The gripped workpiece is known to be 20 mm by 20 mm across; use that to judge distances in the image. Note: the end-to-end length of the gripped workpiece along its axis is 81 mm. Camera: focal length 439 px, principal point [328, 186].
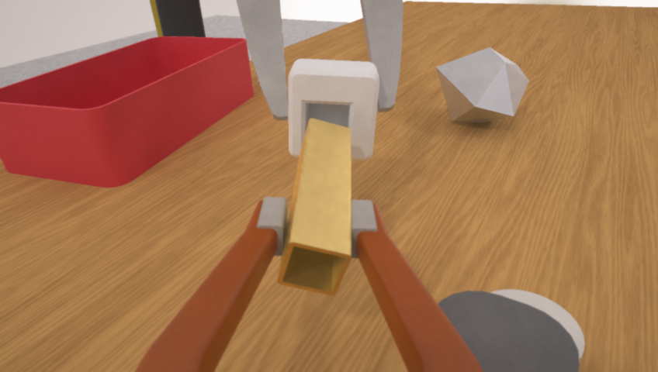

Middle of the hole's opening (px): [326, 126]
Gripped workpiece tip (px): [325, 141]
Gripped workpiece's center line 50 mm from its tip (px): [319, 208]
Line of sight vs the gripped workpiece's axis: 30°
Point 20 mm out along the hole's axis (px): [325, 142]
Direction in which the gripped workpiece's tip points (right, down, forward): [0.04, -0.59, 0.81]
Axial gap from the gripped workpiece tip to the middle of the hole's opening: 11 mm
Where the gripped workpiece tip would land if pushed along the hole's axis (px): [326, 132]
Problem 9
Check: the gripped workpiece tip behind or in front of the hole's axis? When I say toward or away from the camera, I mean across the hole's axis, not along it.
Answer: Behind
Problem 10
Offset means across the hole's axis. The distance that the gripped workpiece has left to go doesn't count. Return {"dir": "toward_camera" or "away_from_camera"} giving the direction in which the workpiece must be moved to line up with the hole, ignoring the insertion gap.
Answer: {"dir": "toward_camera"}
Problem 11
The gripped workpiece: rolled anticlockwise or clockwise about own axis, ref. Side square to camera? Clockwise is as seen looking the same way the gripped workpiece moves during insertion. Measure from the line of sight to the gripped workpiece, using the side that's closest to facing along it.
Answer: Clockwise
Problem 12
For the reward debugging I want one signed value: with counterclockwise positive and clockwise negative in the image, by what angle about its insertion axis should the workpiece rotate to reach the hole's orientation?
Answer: 14°
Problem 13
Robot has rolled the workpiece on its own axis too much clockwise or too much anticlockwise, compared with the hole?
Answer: clockwise
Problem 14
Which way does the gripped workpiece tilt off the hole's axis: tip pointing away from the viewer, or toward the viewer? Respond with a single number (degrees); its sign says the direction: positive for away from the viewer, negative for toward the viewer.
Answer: -7
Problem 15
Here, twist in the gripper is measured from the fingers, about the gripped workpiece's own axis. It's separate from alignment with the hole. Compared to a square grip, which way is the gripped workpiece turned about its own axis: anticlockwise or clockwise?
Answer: Clockwise
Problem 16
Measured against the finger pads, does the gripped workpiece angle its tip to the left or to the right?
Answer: Right
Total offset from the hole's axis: 3 mm
